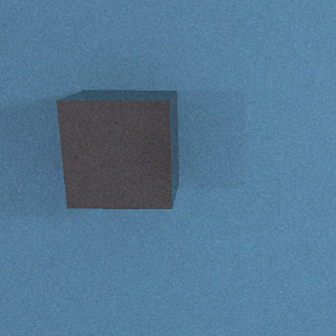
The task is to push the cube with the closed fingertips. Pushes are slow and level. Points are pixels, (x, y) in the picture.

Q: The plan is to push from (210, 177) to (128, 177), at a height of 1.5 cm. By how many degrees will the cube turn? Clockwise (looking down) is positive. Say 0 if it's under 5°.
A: 48
